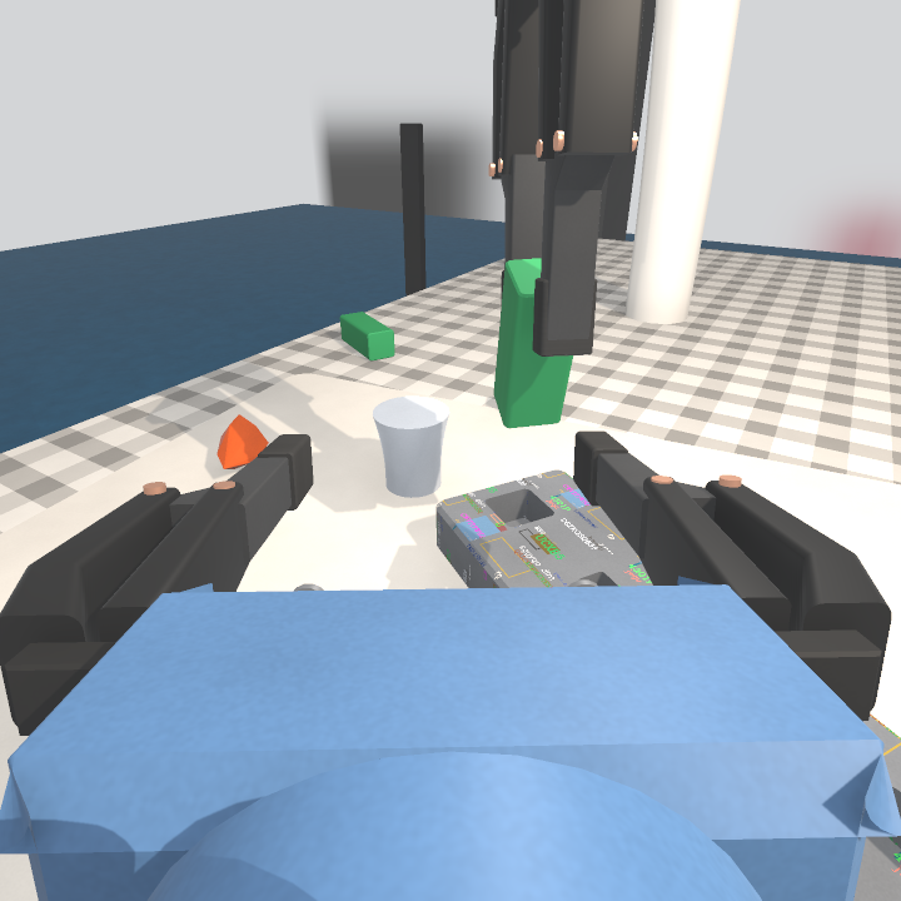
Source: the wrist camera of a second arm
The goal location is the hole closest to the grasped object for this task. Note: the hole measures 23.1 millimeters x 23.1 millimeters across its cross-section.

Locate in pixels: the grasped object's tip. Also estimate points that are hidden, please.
(526, 407)
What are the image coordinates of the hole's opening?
(519, 507)
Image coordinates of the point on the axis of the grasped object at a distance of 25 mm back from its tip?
(533, 356)
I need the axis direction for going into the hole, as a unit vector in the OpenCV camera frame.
[0.00, 0.87, 0.48]
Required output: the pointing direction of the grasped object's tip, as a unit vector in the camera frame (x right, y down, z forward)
[-0.02, 0.69, 0.72]
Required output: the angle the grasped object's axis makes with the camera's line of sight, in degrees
48 degrees
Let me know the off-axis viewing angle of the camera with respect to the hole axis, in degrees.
56 degrees
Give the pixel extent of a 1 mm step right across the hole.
2.3
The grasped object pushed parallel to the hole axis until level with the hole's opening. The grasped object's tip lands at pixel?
(519, 507)
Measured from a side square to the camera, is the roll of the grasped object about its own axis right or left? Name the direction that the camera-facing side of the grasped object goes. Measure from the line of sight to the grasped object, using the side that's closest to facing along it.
right
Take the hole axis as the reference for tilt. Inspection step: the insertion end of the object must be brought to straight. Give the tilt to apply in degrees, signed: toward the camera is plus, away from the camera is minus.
17°
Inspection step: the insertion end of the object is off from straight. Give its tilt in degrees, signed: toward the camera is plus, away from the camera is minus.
-17°
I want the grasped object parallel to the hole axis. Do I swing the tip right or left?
right
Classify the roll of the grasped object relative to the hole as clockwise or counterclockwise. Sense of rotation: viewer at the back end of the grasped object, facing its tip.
clockwise
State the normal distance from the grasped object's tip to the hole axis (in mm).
0 mm
